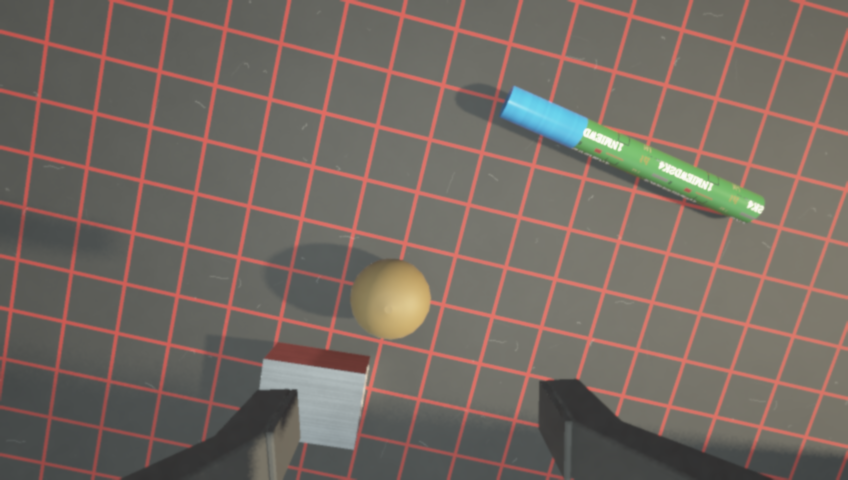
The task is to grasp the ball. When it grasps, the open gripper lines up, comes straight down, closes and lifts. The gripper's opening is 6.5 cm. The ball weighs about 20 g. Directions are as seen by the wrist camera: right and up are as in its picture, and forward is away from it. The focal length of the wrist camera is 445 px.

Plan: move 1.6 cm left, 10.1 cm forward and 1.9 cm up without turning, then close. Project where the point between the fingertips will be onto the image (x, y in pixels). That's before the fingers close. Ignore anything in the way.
(390, 293)

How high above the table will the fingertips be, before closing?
1.9 cm

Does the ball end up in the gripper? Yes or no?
Yes

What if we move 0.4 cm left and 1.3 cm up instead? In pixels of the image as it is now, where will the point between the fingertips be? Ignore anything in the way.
(406, 362)

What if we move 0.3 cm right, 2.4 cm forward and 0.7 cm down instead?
(429, 402)

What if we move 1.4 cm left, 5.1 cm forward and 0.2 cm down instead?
(384, 365)

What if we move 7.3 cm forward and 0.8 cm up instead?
(421, 327)

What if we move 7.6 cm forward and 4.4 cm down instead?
(421, 443)

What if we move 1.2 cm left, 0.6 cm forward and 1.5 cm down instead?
(378, 454)

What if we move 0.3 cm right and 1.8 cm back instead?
(433, 439)
